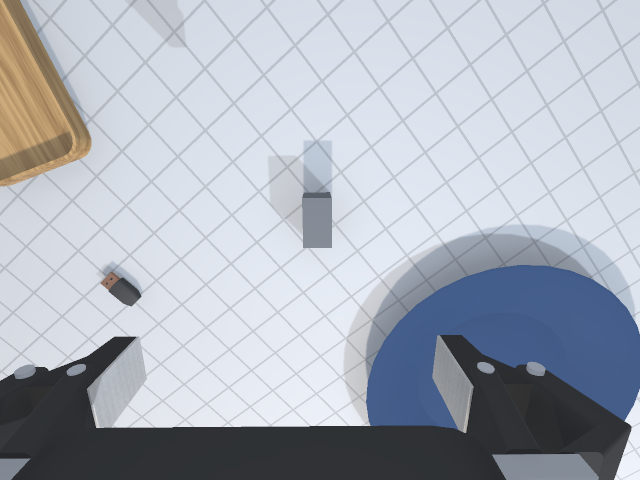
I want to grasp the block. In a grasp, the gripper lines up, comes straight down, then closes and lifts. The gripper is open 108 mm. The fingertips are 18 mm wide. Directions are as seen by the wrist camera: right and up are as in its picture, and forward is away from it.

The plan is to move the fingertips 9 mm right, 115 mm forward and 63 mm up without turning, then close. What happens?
It's held firmly, and lifts cleanly.
